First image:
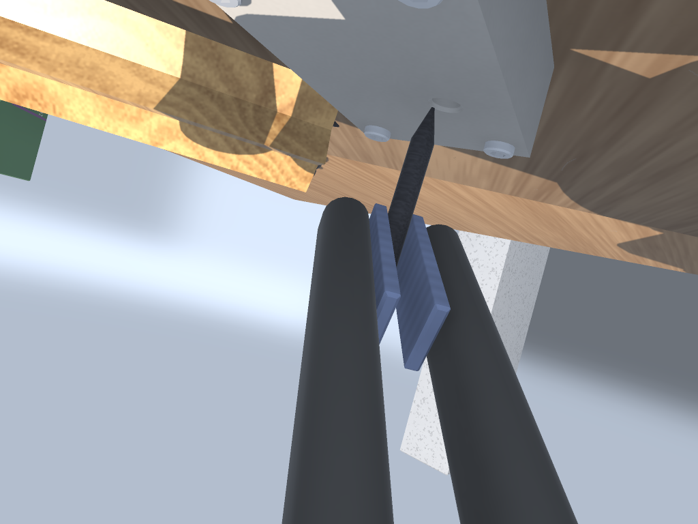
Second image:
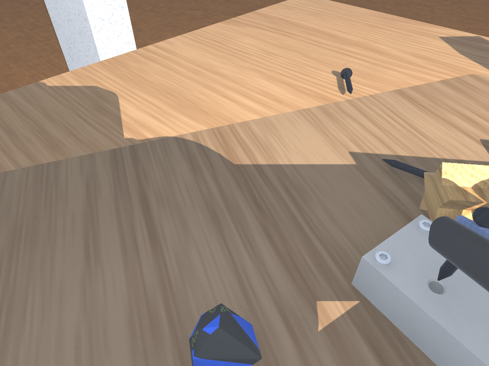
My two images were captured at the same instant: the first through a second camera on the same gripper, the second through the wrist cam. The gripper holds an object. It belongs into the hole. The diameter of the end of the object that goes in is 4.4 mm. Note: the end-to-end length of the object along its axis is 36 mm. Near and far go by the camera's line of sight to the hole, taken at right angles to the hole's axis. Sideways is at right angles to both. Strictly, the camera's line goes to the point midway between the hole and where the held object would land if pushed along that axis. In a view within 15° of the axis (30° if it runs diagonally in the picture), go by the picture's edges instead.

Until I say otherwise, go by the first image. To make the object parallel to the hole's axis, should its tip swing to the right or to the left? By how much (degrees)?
left, 2 deg
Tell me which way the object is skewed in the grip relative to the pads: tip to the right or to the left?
right
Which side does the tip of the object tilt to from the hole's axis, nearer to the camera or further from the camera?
further
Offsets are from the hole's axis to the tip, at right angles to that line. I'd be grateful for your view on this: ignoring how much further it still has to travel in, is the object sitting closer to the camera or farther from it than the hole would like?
farther
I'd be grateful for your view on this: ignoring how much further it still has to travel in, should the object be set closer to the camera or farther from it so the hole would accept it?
closer
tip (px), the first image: (433, 108)
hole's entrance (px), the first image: (445, 105)
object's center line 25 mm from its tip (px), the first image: (393, 237)
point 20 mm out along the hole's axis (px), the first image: (416, 213)
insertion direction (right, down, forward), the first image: [0.26, -0.97, 0.00]
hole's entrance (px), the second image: (437, 286)
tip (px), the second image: (438, 280)
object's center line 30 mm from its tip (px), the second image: (480, 231)
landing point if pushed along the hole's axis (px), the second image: (438, 280)
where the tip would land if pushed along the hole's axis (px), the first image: (433, 107)
